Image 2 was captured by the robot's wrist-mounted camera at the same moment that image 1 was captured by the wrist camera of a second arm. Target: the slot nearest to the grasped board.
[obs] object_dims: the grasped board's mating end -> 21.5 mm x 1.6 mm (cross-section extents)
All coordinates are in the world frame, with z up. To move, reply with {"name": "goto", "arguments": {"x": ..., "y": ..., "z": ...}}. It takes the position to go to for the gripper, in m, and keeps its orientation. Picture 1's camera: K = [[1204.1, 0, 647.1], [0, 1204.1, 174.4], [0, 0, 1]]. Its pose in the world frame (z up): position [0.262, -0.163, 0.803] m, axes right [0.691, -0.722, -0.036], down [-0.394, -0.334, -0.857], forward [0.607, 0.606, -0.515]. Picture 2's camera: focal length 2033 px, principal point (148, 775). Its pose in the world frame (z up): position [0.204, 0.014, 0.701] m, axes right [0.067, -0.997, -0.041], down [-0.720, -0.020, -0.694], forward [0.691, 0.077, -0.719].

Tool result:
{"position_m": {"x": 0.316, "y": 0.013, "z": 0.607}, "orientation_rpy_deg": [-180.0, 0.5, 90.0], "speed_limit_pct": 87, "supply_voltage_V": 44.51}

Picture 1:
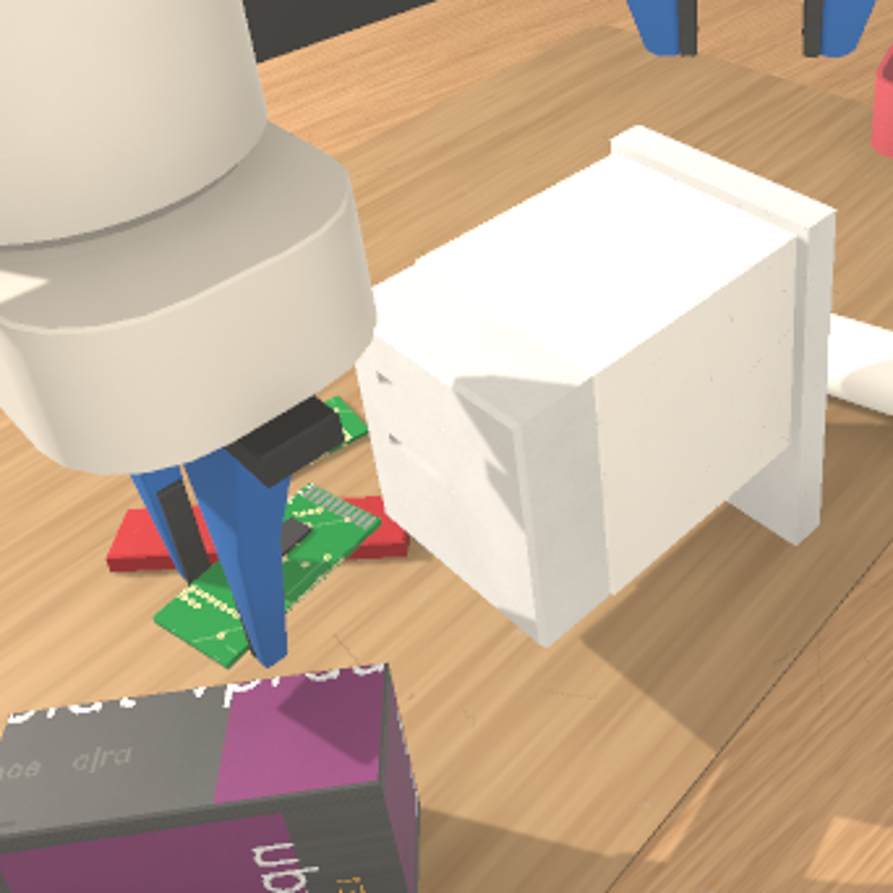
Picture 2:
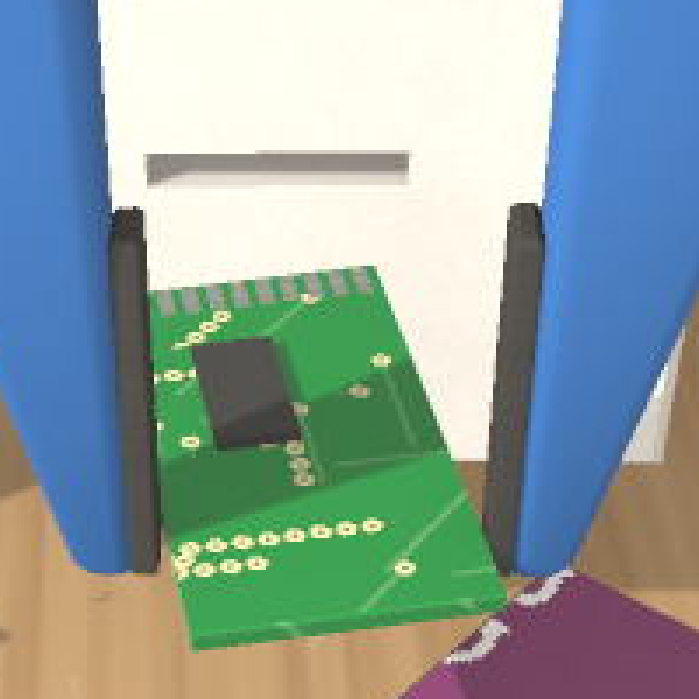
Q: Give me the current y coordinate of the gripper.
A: 0.013
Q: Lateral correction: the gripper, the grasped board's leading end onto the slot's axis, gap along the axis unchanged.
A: {"name": "goto", "arguments": {"x": 0.316, "y": 0.011, "z": 0.607}}
